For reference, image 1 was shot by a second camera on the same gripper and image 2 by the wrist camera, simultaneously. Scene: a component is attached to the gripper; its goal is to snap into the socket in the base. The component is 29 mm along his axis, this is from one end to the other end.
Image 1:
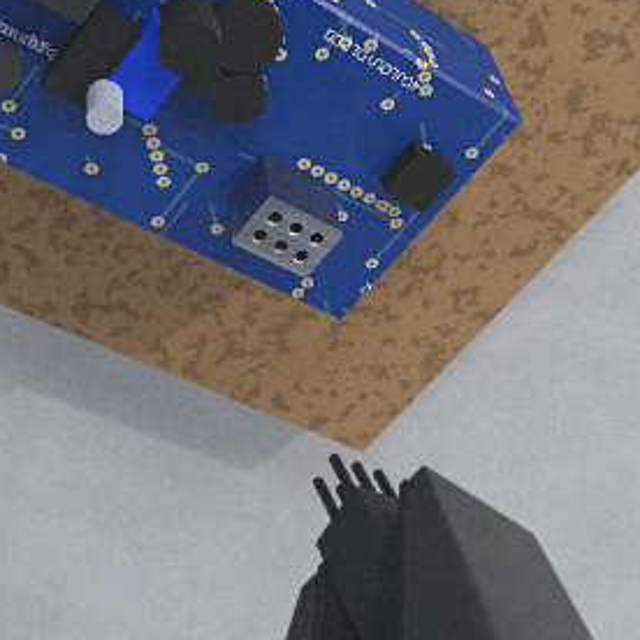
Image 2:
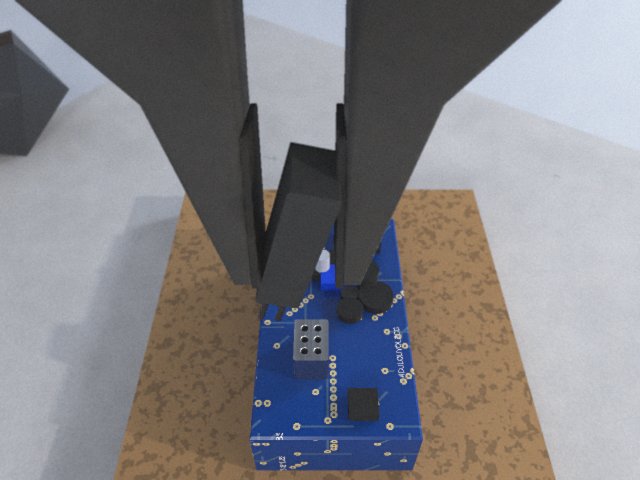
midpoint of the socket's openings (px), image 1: (288, 237)
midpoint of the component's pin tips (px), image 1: (348, 477)
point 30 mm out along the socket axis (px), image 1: (329, 479)
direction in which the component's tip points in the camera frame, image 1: [-0.38, -0.37, 0.85]
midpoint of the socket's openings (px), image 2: (311, 339)
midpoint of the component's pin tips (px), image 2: (270, 303)
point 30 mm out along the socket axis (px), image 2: (308, 231)
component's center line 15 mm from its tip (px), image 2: (290, 244)
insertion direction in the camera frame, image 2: [0.00, 0.68, 0.73]
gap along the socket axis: 22 mm
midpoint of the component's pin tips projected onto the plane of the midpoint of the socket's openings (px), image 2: (278, 375)
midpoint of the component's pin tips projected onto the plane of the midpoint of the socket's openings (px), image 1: (316, 306)

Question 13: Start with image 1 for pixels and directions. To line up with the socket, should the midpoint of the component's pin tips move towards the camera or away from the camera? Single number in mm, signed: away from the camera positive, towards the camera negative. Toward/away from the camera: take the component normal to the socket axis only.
-10

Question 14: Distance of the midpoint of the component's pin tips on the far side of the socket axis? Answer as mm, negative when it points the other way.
10

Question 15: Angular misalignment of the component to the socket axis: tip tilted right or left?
left

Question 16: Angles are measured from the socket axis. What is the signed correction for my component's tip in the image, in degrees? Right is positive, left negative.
13°

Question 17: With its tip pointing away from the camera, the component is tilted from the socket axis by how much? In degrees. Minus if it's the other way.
7

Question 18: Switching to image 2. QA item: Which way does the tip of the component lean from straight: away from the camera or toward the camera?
The tip leans 5° away from the camera.

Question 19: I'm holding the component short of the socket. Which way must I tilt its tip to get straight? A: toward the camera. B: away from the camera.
A
